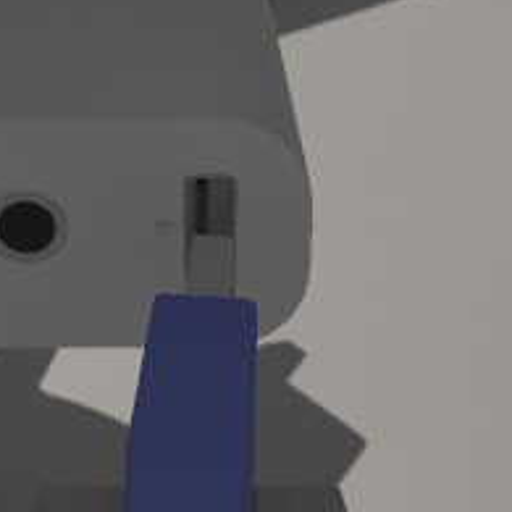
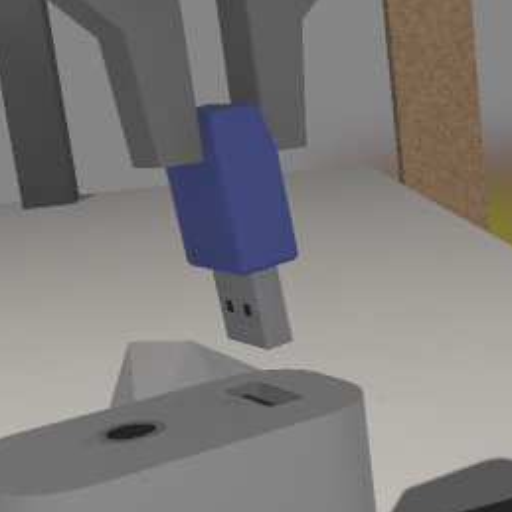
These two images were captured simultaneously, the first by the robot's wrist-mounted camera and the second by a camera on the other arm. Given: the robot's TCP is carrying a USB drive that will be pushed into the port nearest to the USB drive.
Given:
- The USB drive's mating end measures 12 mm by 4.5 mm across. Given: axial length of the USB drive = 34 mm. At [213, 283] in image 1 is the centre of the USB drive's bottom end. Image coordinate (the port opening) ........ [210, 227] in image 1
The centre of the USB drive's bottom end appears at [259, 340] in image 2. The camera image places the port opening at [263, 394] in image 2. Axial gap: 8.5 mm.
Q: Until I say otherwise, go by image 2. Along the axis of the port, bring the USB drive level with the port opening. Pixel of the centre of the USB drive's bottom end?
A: [267, 394]

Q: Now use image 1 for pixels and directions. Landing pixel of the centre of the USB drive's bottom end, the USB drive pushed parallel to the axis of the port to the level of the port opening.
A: [211, 232]

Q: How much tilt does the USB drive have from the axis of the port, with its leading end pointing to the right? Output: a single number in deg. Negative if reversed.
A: 5

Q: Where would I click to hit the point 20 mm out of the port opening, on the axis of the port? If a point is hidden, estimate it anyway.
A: [214, 362]

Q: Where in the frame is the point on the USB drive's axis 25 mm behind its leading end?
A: [192, 500]

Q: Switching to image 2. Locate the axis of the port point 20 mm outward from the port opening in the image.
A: [246, 263]

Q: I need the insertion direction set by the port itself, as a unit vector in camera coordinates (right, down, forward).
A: [0.09, 0.96, 0.26]

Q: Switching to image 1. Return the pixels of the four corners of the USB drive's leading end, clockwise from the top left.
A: [192, 233], [235, 235], [234, 332], [192, 329]

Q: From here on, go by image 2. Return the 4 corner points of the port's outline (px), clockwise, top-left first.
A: [227, 391], [257, 382], [300, 397], [269, 406]

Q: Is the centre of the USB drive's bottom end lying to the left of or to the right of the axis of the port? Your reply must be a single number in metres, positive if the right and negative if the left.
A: 0.0005
